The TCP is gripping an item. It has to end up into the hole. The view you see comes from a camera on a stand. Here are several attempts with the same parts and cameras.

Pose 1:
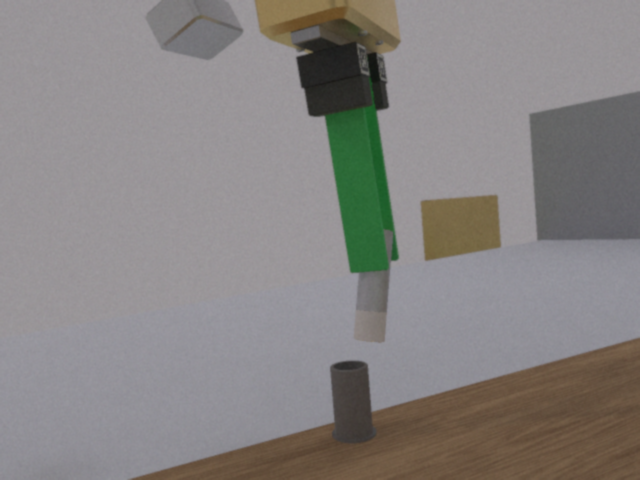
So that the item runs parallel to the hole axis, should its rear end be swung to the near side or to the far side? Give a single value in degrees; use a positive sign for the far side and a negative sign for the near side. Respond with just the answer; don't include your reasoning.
-9

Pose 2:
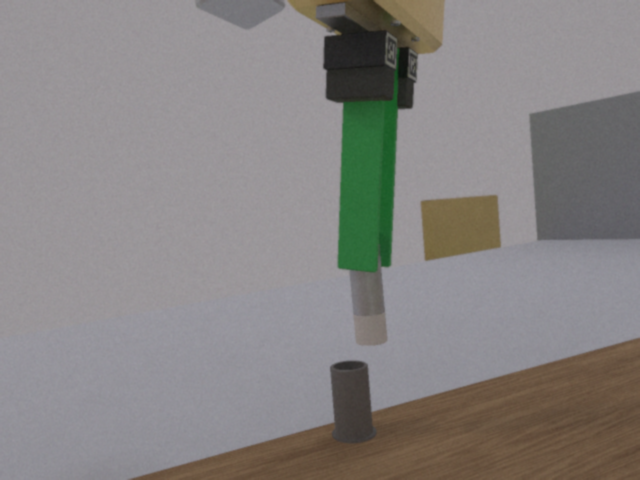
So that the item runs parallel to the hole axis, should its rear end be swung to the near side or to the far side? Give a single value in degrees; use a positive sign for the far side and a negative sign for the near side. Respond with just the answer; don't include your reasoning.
2

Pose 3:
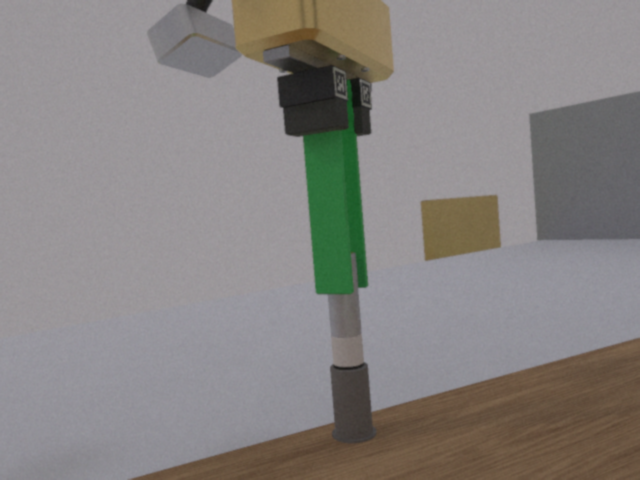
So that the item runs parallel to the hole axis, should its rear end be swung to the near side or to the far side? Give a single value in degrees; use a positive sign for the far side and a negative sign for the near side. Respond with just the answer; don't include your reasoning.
0

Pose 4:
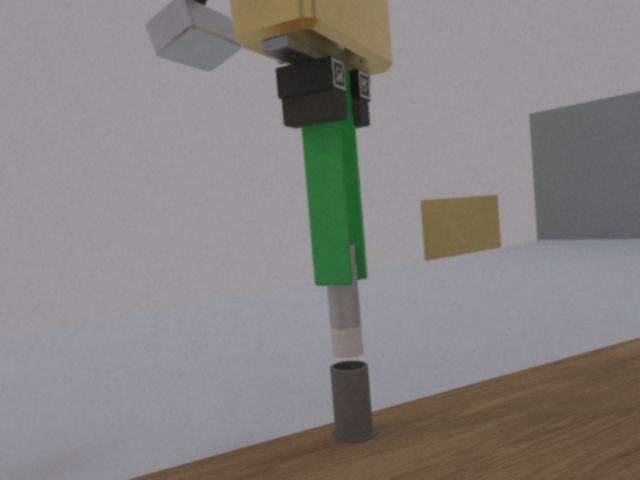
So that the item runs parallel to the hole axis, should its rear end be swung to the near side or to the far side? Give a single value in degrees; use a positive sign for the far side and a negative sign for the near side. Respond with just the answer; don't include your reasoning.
0

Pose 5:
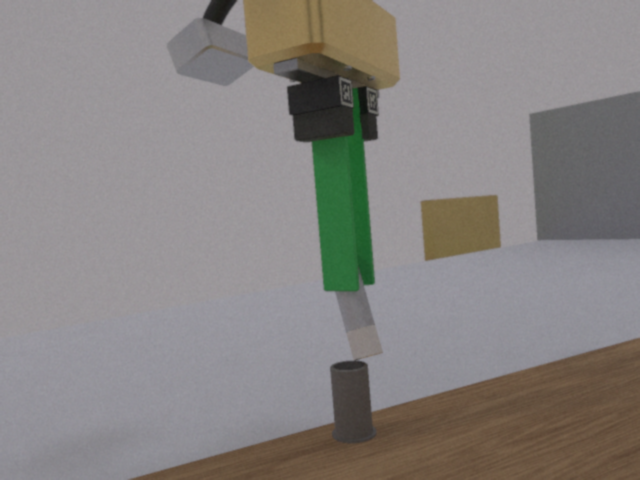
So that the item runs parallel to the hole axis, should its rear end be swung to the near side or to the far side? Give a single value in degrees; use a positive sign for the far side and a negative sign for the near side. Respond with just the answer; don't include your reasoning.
-17

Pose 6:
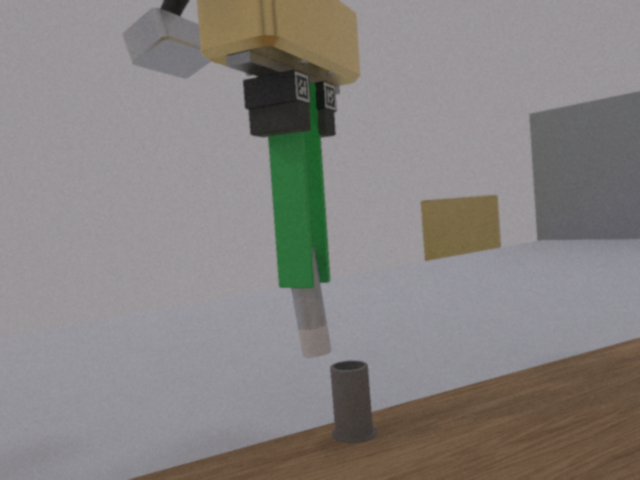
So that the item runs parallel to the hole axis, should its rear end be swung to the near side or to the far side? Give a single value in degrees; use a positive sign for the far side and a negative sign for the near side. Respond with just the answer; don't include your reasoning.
-2

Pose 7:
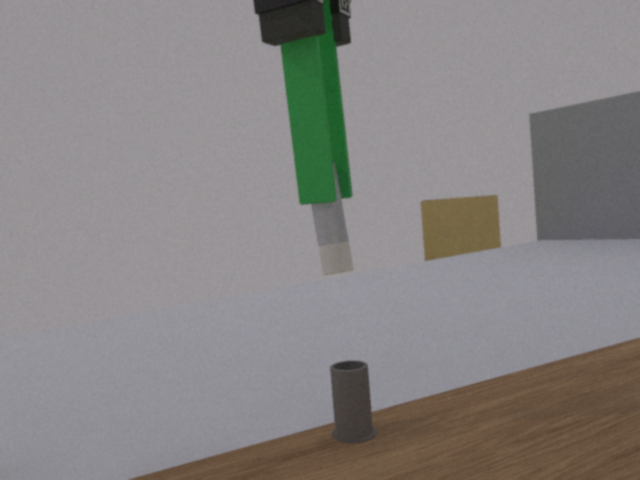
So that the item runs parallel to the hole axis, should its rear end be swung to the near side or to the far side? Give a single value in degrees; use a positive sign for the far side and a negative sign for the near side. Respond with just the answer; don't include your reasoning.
-7

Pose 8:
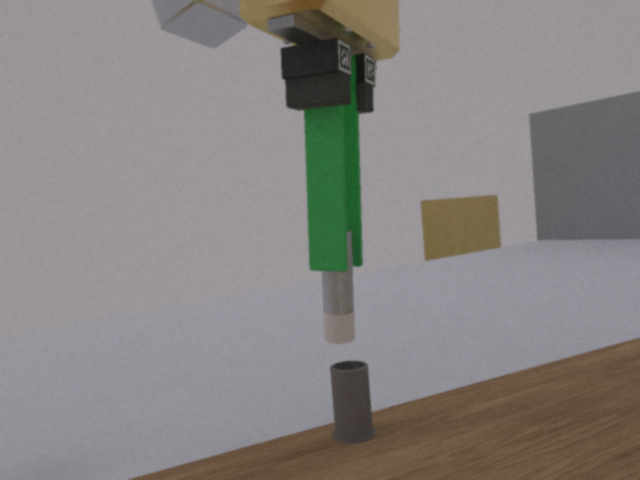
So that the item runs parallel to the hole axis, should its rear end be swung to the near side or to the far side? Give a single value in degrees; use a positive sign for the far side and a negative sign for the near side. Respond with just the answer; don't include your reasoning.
4
